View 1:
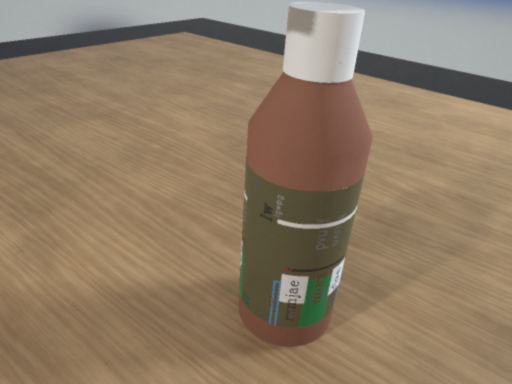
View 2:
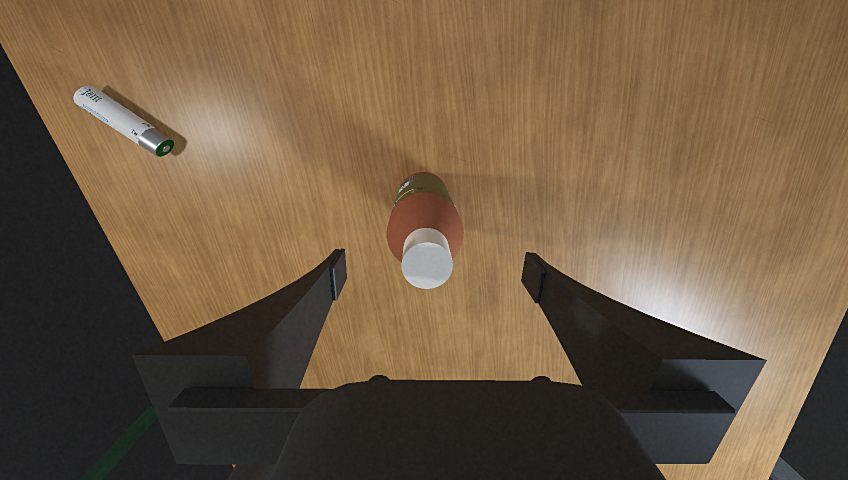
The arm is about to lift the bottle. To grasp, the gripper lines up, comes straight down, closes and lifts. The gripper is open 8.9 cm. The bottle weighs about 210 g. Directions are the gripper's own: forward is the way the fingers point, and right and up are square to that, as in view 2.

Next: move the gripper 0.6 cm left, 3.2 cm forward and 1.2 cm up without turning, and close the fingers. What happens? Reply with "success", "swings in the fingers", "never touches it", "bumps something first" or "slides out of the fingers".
slides out of the fingers

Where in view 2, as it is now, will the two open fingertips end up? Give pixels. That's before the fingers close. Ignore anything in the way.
(346, 220) and (497, 223)

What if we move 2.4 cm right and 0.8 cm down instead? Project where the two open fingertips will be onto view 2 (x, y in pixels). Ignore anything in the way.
(394, 278) and (566, 280)

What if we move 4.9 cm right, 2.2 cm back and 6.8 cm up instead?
(458, 118) and (704, 125)
